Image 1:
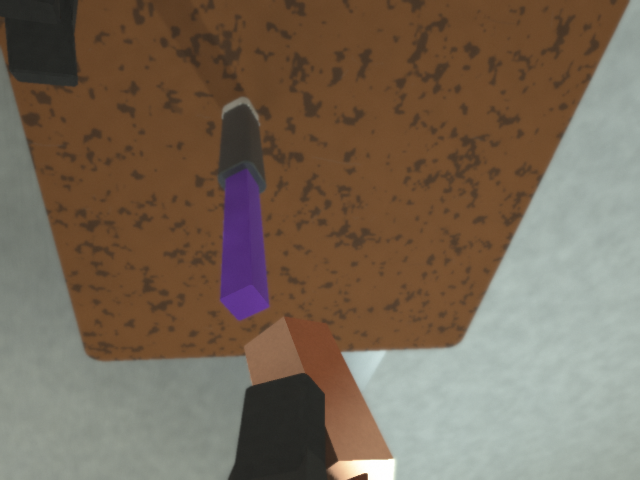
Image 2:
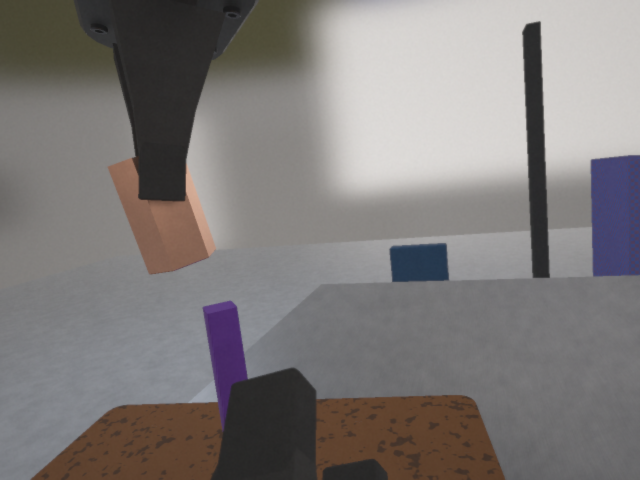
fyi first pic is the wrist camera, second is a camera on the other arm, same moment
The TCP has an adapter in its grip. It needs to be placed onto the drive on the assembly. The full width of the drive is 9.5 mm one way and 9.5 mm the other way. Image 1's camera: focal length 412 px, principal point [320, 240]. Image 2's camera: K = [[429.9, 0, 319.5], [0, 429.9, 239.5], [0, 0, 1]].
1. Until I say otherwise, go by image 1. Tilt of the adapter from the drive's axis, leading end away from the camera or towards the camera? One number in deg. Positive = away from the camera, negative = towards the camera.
4

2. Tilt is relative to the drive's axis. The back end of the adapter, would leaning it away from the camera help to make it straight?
Yes

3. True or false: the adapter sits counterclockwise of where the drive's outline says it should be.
False.

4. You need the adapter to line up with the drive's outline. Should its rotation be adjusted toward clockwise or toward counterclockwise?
It should be adjusted toward counterclockwise.

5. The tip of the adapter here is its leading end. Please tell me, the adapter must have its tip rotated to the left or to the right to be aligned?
To the right.

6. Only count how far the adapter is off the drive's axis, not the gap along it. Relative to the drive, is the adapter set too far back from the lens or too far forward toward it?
Too far back from the lens, 1.4 mm.
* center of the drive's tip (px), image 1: [245, 303]
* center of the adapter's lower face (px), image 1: [288, 350]
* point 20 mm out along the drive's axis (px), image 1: [246, 367]
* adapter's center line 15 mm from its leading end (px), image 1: [306, 403]
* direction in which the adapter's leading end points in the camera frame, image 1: [-0.32, -0.50, 0.80]
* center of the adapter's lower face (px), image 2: [184, 261]
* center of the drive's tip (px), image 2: [219, 306]
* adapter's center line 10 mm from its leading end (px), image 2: [173, 232]
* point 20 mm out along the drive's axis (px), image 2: [209, 245]
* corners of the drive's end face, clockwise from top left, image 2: [202, 306], [230, 300], [237, 306], [207, 313]
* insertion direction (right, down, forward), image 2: [0.11, 0.98, 0.15]
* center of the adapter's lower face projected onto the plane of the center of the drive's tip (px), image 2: [191, 308]
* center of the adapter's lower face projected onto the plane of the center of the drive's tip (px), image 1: [282, 303]
